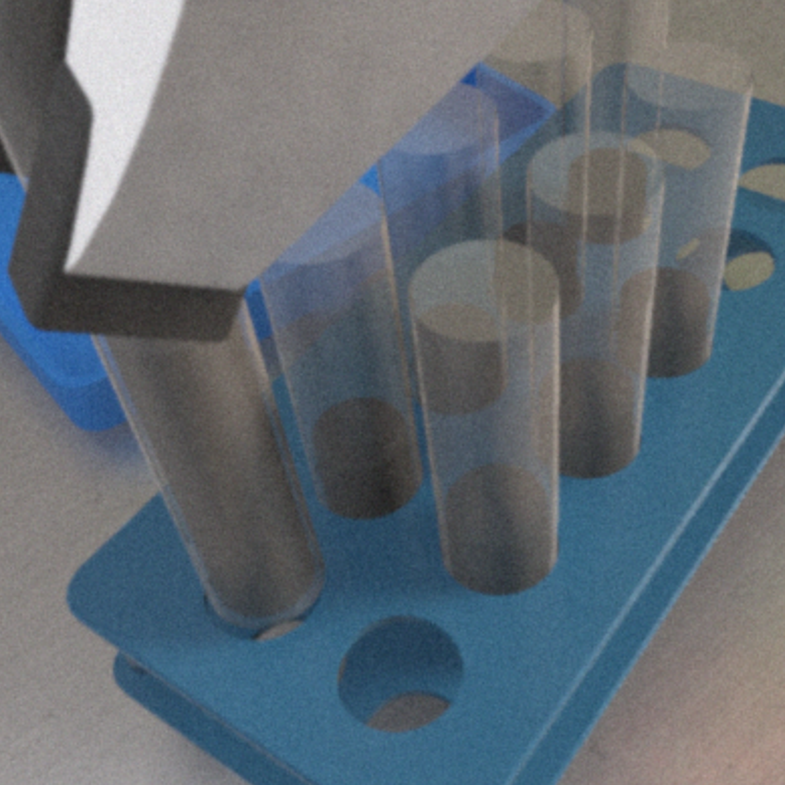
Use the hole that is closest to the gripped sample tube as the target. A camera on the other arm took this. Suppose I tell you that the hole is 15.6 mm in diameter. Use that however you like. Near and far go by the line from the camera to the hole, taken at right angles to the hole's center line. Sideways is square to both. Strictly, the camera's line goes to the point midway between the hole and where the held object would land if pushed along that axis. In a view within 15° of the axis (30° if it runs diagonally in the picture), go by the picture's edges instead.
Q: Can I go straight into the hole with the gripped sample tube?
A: Not yet. Swing the gripped sample tube's top 3 degrees to the near side, pivoting on its tip. Shift the gripped sample tube 1 mm left and 1 mm to the far side. Then slide it straight in.
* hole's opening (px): [263, 587]
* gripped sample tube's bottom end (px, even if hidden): [268, 582]
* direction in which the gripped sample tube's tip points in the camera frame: [0.11, 0.68, 0.72]
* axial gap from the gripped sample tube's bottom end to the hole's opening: 2 mm
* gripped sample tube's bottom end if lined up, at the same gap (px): [260, 579]
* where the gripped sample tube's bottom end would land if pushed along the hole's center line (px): [271, 590]
